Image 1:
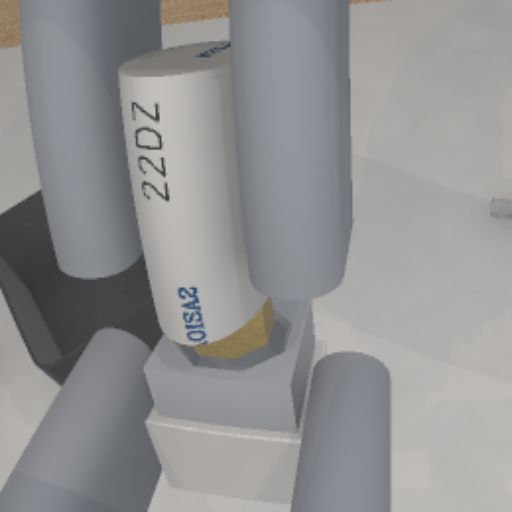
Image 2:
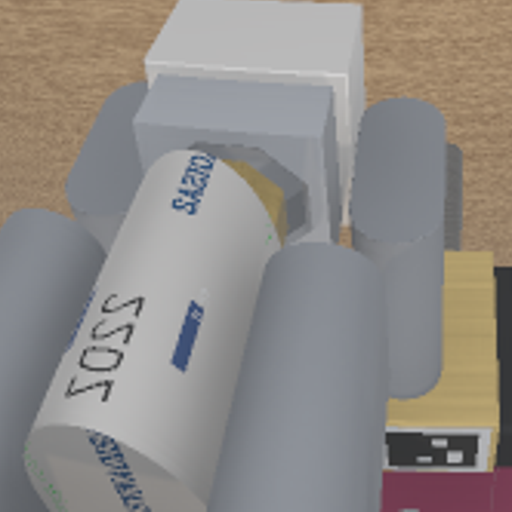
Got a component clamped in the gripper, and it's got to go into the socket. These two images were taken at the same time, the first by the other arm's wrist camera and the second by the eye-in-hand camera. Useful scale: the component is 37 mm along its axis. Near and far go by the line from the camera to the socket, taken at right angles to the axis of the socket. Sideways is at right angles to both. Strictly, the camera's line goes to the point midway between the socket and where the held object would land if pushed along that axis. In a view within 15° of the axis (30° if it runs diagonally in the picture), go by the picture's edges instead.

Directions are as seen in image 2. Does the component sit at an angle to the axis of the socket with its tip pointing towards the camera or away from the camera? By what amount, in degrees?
0.2° towards

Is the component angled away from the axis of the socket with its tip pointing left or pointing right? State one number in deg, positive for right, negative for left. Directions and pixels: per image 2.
0.0
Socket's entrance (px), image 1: (232, 333)
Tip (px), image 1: (227, 330)
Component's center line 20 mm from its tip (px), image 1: (207, 197)
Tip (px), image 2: (228, 201)
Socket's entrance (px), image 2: (235, 202)
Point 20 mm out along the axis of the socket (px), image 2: (189, 351)
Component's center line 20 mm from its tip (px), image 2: (180, 350)
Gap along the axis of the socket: 0.2 mm
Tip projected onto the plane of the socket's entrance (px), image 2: (228, 200)
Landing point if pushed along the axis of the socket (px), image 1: (228, 331)

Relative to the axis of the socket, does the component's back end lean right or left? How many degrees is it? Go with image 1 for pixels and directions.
0.2° left
